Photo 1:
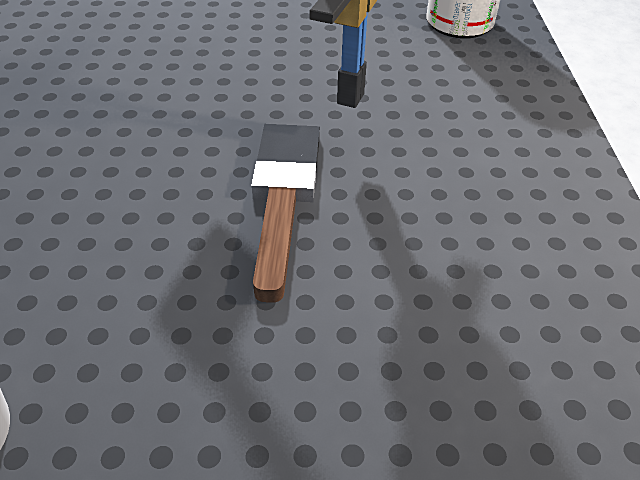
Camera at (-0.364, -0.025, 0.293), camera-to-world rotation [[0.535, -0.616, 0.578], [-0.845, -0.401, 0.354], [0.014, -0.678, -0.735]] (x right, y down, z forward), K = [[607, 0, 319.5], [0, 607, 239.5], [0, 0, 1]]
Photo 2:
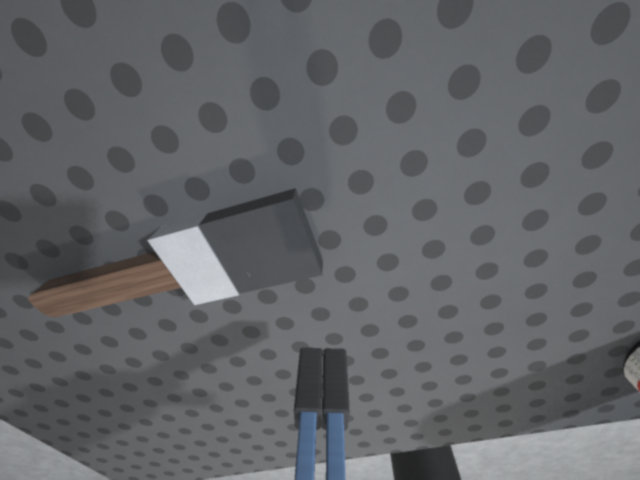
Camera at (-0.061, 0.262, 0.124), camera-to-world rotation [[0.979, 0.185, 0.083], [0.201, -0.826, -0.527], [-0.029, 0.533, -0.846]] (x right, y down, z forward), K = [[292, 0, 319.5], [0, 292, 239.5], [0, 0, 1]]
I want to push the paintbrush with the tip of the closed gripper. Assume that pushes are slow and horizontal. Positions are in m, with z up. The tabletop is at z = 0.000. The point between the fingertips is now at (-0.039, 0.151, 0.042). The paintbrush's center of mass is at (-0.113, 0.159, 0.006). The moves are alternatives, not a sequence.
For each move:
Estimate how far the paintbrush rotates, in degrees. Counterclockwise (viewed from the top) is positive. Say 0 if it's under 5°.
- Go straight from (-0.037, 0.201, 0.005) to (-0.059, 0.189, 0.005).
0
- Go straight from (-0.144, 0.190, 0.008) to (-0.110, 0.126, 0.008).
29
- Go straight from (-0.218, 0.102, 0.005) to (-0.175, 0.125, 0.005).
0
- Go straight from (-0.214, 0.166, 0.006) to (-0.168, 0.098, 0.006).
24
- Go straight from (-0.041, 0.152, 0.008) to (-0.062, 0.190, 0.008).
19
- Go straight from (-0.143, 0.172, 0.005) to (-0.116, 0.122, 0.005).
37
